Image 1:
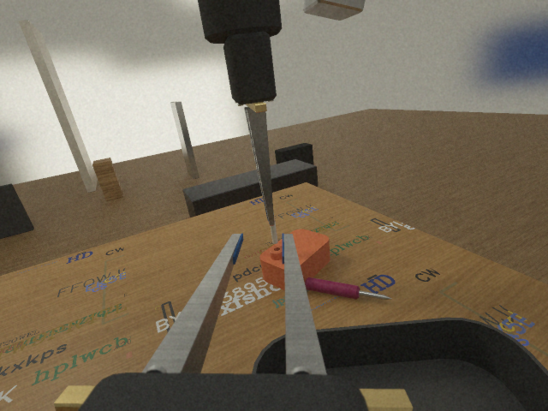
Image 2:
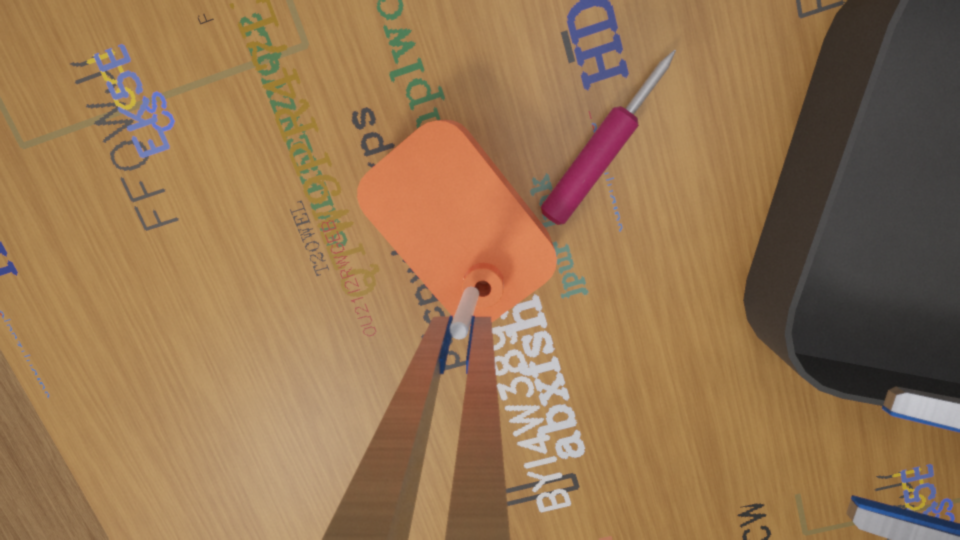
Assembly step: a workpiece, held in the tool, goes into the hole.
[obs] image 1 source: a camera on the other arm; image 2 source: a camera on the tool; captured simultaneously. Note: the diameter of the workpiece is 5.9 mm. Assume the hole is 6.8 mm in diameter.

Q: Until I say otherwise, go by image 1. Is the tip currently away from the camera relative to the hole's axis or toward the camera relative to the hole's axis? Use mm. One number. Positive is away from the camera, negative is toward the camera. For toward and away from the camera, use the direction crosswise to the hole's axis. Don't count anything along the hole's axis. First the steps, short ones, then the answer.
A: Image 1: tip at (275, 243), hole at (276, 249)
Image 2: tip at (471, 293), hole at (482, 288)
Let g be the gap along the axis, d the offset away from image 1's camera, and s the offset to the right in image 1
s ≈ -0.6 mm
In image 1 it looks 6.9 mm out along the axis: 0.85 g + 0.53 d = 6.9
In image 2 it looks -4.0 mm across the axis (right is positive): -1.0 d - 0.03 s = -4.0
Solving: g = 5.6 mm, d = 4.0 mm
So: 4.0
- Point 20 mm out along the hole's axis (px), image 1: (274, 233)
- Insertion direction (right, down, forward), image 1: [0.13, 0.91, 0.39]
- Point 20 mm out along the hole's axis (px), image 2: (480, 306)
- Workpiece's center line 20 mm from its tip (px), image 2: (465, 311)
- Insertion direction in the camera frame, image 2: [0.04, -0.26, 0.96]
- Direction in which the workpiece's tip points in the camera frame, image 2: [0.09, -0.26, 0.96]
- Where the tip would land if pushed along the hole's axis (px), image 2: (472, 289)
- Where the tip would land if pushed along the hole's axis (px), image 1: (276, 247)
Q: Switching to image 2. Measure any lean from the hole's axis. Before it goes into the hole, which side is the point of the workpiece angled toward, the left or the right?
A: It's angled toward the right.
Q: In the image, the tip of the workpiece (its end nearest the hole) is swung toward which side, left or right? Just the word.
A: right
